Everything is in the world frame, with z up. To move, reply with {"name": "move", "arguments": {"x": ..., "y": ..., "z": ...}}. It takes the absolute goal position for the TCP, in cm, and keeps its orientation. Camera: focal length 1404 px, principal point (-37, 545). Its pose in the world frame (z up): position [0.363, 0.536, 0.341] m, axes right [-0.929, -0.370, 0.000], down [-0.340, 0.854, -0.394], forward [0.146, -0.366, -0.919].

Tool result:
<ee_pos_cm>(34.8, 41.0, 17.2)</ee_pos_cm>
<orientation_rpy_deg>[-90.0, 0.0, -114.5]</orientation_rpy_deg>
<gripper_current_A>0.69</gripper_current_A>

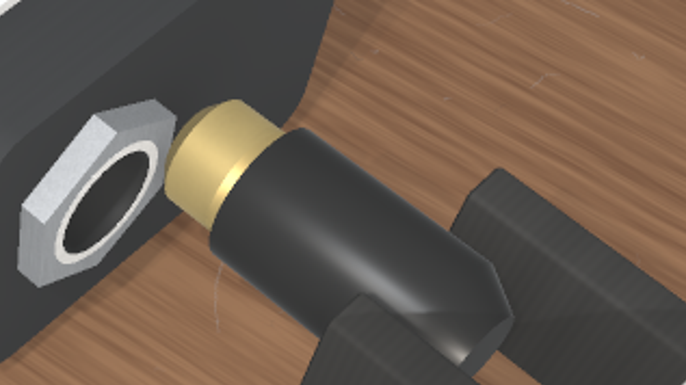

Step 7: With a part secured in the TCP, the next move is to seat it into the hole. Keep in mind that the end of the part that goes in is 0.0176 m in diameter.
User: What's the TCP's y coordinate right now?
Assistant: 41.0 cm
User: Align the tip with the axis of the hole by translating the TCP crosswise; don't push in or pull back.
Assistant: {"name": "move", "arguments": {"x": 35.6, "y": 42.7, "z": 17.3}}
